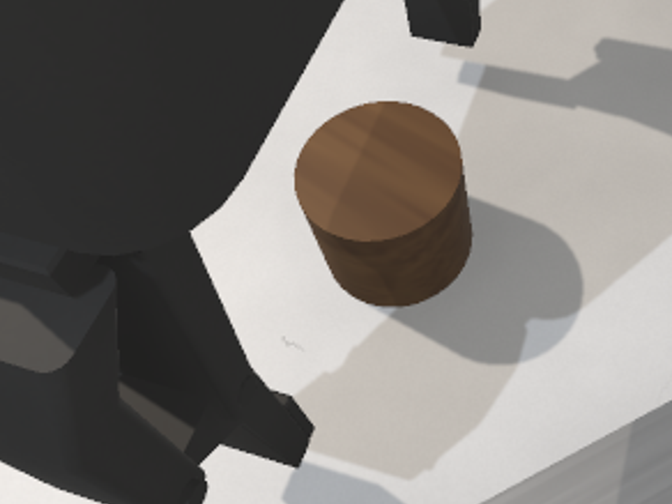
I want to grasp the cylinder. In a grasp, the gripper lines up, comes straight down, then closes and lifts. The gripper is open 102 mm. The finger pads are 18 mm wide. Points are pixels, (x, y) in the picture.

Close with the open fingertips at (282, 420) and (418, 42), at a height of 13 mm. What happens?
It's held firmly, and lifts cleanly.
